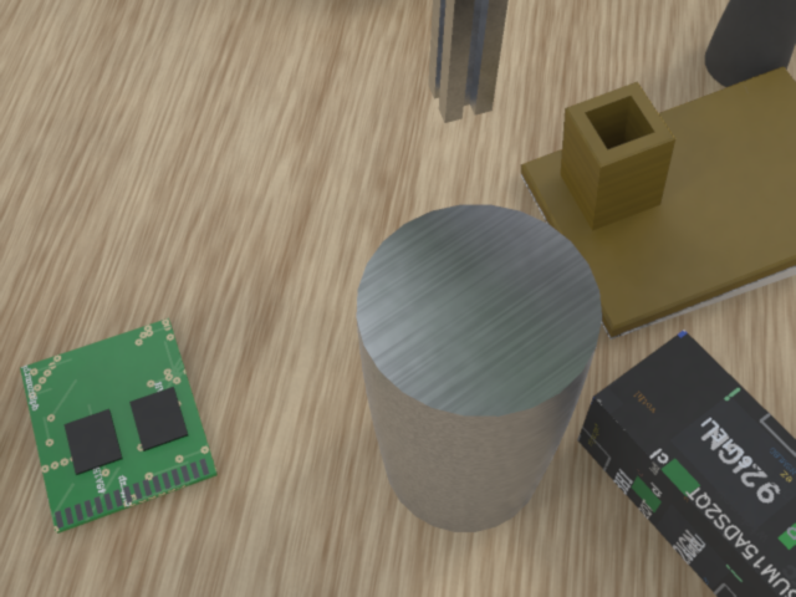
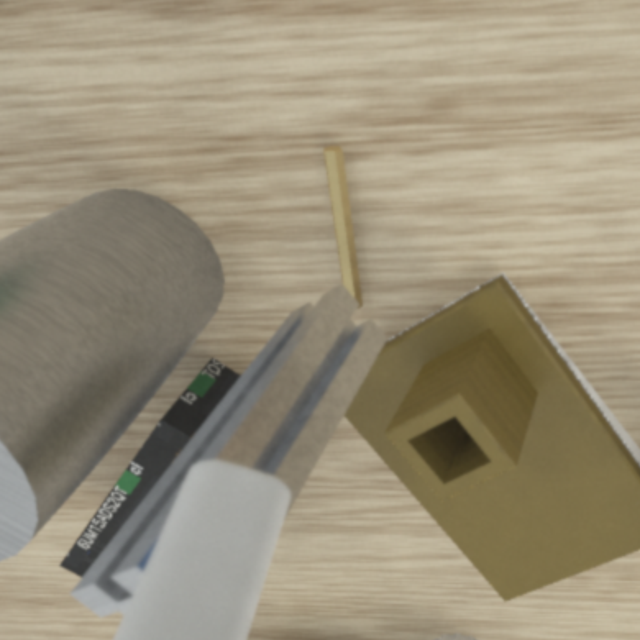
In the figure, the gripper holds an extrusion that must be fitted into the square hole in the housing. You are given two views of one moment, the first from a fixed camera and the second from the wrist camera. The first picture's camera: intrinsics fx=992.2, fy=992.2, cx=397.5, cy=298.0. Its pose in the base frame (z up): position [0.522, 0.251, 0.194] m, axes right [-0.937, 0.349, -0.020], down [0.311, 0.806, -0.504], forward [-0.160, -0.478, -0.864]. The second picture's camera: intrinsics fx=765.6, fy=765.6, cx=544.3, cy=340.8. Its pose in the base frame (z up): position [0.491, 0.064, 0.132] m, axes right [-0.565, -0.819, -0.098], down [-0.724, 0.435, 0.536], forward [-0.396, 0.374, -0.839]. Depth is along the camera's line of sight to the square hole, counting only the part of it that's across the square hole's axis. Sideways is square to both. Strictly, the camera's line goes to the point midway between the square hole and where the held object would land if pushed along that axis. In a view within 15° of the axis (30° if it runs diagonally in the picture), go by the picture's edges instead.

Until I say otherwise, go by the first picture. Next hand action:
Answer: Swing the extrusion's rear end 6 degrees left, pivoting on its leading end. Roll it 2 degrees counterclockwise, as seen from its rear end. Shift the extrusion 0.0326 m right and 0.0058 m farther from the camera. Then push it straight in.
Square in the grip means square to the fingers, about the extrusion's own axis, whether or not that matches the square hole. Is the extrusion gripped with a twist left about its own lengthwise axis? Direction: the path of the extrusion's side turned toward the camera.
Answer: Yes
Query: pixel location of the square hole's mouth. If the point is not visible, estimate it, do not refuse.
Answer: (619, 122)
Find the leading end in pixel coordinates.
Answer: (459, 97)
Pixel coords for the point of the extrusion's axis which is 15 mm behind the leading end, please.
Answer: (465, 47)
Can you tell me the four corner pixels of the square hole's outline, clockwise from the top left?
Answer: (584, 112), (631, 95), (655, 132), (607, 150)
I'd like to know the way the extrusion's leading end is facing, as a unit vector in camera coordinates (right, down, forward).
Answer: [-0.01, 0.45, 0.89]
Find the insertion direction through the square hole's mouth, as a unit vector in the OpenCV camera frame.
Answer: [0.10, 0.47, 0.87]
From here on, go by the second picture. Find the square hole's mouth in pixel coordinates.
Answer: (449, 451)
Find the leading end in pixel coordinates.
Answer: (339, 324)
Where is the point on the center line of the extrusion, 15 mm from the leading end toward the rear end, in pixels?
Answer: (295, 390)
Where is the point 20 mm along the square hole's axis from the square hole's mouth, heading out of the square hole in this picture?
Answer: (415, 528)
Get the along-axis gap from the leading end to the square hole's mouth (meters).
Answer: 0.0145
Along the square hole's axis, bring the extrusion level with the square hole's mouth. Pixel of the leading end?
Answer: (374, 283)
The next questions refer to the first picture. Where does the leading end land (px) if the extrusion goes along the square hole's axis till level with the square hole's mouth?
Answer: (463, 142)
